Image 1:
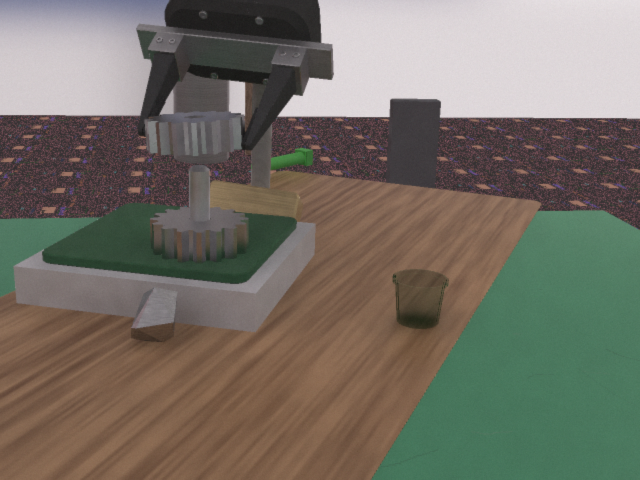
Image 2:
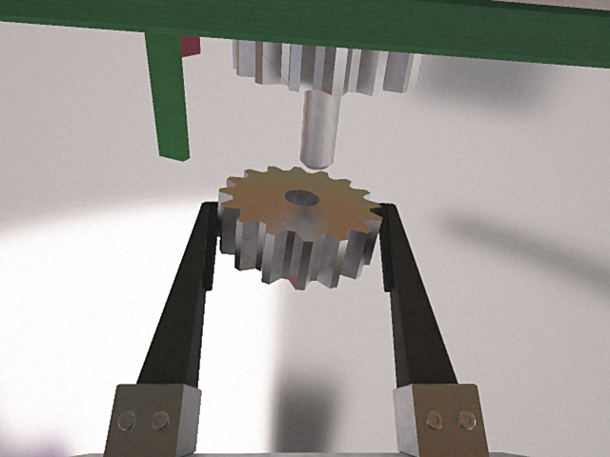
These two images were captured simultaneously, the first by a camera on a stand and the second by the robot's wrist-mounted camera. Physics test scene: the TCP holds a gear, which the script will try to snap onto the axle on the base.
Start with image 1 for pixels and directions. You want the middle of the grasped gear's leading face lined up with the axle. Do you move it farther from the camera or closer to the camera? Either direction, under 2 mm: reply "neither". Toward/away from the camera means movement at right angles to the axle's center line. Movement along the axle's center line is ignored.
Closer

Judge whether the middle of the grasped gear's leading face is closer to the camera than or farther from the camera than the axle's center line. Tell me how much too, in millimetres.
9.0 mm farther

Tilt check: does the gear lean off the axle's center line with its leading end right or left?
Right

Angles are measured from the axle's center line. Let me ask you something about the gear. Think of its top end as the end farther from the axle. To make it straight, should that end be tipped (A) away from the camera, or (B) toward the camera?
B

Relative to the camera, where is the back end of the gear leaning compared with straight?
Away from the camera

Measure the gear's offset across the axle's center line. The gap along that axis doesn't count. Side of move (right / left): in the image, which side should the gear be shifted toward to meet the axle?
Right

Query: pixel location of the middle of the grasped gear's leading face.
(196, 148)

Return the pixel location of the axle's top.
(199, 166)

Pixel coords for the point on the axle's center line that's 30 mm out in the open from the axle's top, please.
(198, 110)

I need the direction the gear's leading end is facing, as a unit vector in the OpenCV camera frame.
[0.03, 0.96, 0.26]

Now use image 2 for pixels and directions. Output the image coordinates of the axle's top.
(316, 165)

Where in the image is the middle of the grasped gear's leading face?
(302, 197)

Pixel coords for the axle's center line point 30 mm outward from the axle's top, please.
(308, 240)

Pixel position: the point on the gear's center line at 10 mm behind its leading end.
(298, 223)

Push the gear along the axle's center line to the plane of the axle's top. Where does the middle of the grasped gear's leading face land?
(303, 174)

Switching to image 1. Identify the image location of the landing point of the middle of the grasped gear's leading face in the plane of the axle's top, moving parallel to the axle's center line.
(197, 162)

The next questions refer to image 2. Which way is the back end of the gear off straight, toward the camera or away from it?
Toward the camera, by 2°.
